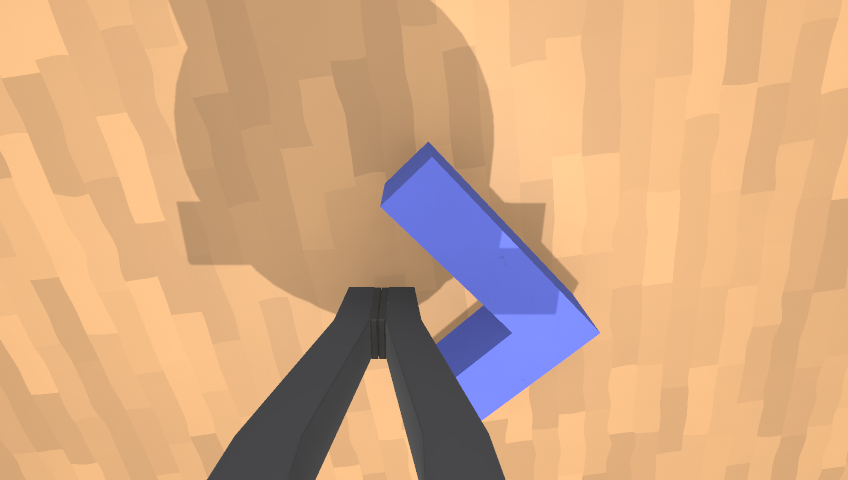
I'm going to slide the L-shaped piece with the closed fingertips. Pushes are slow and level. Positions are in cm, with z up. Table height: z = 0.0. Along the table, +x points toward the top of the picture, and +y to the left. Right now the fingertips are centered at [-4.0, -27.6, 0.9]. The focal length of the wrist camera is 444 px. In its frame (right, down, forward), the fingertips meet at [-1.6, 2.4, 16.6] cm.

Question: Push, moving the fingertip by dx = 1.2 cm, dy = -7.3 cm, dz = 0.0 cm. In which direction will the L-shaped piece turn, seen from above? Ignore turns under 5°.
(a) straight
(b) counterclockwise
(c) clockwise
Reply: c
